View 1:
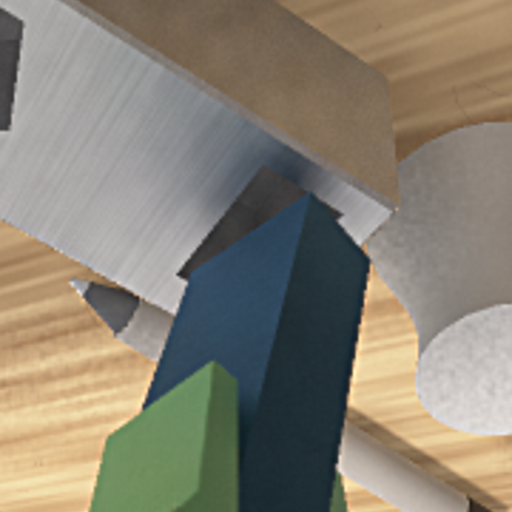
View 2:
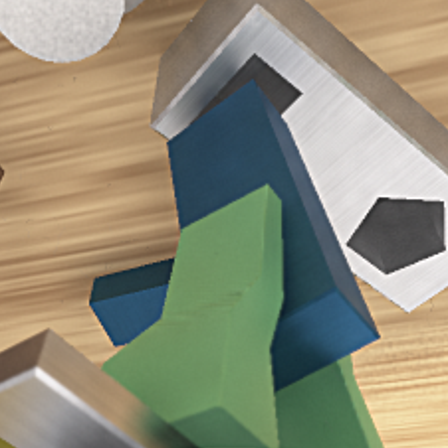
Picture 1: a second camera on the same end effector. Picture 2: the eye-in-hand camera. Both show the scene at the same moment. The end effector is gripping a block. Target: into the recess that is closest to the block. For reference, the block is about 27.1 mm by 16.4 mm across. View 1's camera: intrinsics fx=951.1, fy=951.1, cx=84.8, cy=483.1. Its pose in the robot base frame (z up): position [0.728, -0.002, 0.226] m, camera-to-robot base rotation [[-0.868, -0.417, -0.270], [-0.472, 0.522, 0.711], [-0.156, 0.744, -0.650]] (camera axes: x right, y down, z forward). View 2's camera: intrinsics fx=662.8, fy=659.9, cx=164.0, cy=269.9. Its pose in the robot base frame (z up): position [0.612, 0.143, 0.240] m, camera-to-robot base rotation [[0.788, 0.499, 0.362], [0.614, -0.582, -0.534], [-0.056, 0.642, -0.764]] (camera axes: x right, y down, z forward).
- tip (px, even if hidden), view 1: (278, 264)
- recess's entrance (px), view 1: (255, 245)
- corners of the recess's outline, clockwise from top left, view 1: (263, 164), (343, 214), (249, 316), (175, 274)
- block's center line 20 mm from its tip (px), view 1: (259, 335)
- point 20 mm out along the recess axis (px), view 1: (251, 313)
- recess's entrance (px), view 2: (242, 111)
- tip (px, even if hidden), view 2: (226, 132)
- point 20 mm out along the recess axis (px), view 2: (245, 149)
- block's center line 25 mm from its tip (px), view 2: (242, 185)
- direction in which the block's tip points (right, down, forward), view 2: [-0.07, -0.66, 0.75]
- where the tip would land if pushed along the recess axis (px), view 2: (226, 117)
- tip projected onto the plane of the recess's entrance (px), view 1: (279, 236)
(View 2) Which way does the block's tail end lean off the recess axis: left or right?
right
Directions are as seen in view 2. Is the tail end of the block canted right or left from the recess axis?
right
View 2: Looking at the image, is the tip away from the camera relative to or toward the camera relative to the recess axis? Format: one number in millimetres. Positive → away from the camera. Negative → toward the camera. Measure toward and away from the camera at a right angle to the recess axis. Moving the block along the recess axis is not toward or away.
1.2
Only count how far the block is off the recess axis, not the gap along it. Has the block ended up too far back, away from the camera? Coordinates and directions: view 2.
Yes
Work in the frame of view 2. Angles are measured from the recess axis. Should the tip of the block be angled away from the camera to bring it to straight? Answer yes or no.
yes
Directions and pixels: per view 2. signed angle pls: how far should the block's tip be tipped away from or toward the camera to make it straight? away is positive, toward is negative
+1.9°
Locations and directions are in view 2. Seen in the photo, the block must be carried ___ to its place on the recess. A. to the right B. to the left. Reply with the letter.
A
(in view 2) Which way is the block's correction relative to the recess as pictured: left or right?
Right
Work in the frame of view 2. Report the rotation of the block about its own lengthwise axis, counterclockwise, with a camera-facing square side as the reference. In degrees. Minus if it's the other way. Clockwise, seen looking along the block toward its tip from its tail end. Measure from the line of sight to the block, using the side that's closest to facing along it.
20.4
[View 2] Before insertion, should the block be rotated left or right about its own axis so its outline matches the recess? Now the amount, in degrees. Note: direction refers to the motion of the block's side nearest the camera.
13.9 degrees left
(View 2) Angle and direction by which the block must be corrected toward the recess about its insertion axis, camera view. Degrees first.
13.9° counterclockwise
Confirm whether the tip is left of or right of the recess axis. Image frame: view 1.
right
